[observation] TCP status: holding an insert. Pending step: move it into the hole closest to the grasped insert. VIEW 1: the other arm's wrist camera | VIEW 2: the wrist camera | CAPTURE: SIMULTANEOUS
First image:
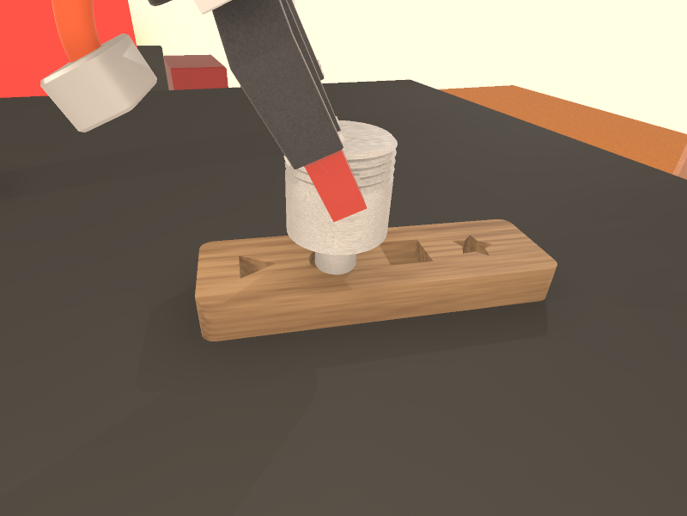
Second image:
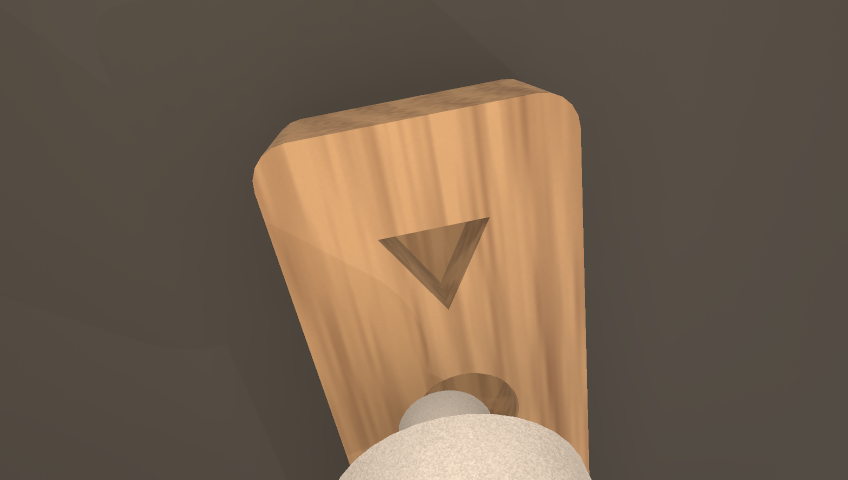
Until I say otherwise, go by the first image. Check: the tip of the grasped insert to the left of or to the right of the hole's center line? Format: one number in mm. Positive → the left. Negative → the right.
-2.7

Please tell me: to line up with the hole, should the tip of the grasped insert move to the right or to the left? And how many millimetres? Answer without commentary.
left, 2.7 mm
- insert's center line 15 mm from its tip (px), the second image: (453, 473)
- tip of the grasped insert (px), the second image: (444, 424)
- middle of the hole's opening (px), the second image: (467, 414)
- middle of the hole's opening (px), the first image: (331, 258)
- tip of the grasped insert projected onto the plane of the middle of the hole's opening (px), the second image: (444, 423)
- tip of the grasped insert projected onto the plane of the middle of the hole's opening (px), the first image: (335, 263)
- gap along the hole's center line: 0.3 mm
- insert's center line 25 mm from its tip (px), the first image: (337, 227)
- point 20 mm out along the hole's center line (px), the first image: (331, 230)
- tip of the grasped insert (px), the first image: (335, 263)

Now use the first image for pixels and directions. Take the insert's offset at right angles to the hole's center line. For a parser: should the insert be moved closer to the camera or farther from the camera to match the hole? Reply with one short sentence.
It should be moved farther from the camera.

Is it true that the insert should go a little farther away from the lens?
Yes
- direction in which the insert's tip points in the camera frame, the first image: [-0.05, 0.84, 0.55]
